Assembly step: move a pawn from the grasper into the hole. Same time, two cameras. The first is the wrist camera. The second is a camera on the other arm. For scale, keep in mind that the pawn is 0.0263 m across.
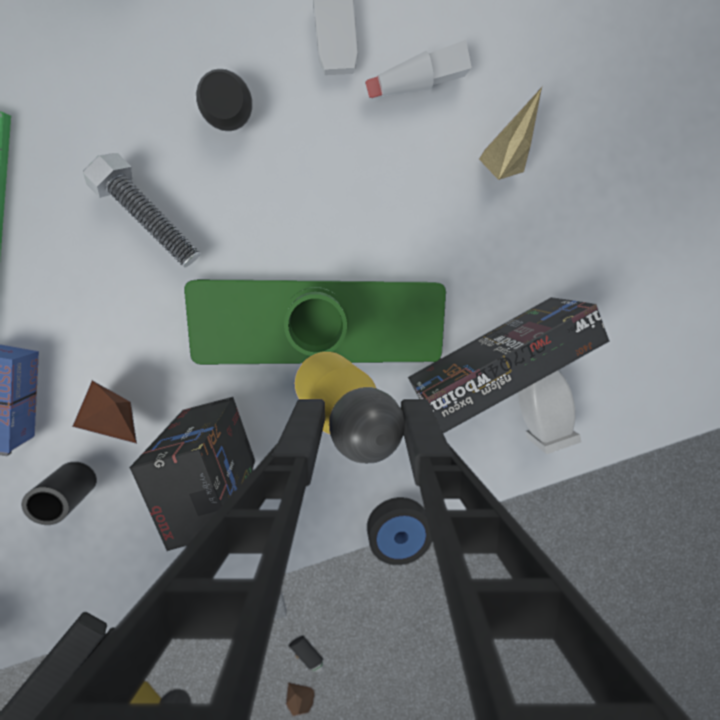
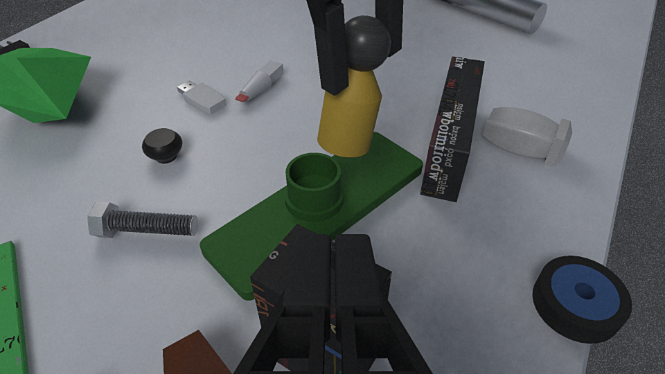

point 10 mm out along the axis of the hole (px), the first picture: (315, 329)
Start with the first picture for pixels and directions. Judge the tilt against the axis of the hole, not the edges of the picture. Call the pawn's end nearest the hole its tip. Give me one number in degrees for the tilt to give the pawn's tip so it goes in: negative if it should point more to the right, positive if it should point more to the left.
-14°
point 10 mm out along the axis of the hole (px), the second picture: (312, 157)
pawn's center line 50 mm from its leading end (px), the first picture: (366, 424)
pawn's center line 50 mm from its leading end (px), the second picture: (363, 45)
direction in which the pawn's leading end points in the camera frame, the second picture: [-0.16, 0.80, 0.57]
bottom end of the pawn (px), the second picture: (343, 143)
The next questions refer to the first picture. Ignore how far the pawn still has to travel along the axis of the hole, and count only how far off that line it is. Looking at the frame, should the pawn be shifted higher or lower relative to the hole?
Higher
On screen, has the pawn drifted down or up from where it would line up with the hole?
Down
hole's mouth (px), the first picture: (315, 325)
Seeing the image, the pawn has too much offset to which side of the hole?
The right
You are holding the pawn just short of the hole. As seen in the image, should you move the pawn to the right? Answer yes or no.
No
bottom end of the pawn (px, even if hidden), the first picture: (324, 381)
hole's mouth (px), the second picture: (313, 171)
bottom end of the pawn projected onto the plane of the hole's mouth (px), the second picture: (342, 185)
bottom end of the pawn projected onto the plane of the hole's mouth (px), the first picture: (323, 364)
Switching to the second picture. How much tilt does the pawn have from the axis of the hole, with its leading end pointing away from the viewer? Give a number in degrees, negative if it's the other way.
-10
